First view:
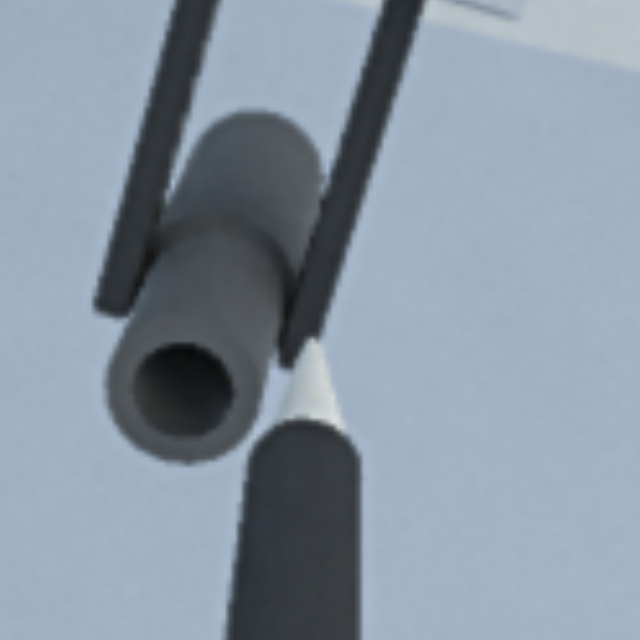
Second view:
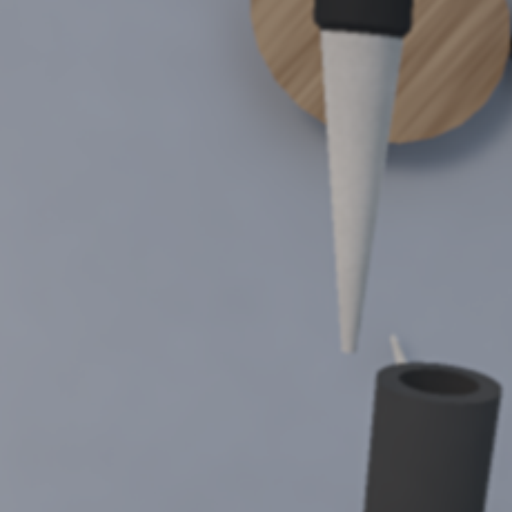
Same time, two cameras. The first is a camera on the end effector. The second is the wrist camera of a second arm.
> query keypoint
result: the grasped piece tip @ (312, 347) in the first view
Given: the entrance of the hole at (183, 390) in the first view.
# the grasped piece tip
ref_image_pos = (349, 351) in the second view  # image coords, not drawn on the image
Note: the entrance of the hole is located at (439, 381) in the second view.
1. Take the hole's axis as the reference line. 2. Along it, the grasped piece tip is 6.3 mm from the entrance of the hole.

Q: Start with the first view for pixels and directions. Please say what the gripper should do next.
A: Tilt the grasped piece's back end 2° left, pivoting on its tip. Move the grasped piece 12.7 mm left and 11.0 mm away from the camera. Then guide it straight in.
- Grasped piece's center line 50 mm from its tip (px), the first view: (300, 522)
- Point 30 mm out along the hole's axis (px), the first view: (152, 480)
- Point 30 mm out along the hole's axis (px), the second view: (465, 161)
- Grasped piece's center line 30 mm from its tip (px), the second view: (359, 99)
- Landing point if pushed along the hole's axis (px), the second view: (345, 398)
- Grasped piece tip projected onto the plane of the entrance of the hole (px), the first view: (315, 330)
